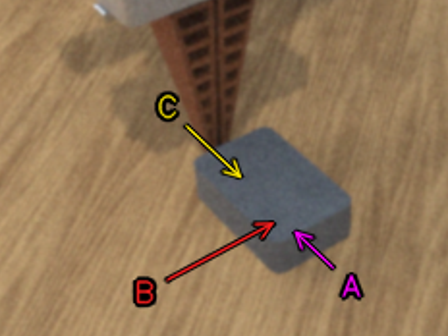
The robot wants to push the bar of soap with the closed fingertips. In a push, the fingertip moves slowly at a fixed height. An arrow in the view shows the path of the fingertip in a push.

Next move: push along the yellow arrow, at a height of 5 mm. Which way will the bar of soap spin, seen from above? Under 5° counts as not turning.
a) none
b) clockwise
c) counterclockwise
a
